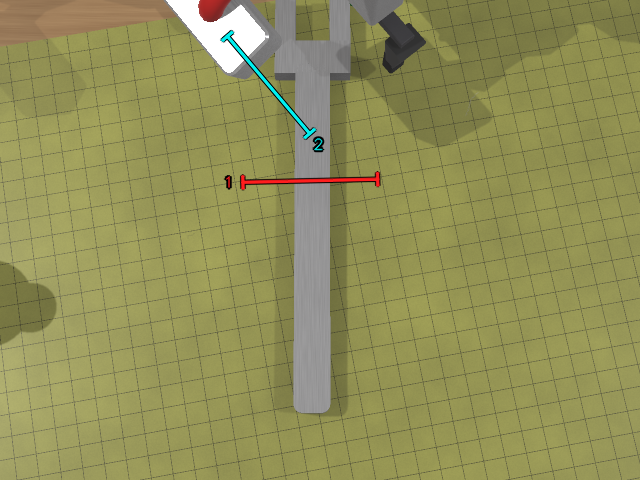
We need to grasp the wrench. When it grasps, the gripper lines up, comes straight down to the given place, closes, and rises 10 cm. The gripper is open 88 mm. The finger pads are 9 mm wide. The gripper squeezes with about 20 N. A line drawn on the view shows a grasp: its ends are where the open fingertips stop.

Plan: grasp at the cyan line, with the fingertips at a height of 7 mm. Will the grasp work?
No

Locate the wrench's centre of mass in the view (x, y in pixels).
[312, 180]
